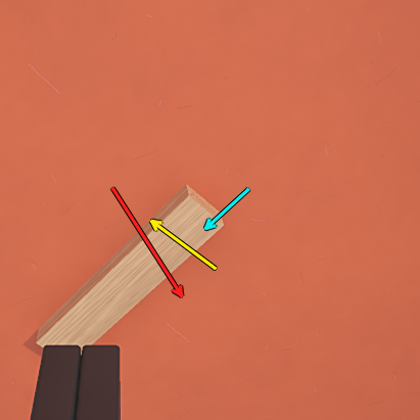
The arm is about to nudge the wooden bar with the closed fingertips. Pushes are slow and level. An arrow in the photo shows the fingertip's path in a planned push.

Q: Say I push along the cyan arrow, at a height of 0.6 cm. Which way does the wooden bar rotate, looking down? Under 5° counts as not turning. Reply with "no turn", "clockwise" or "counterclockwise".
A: no turn
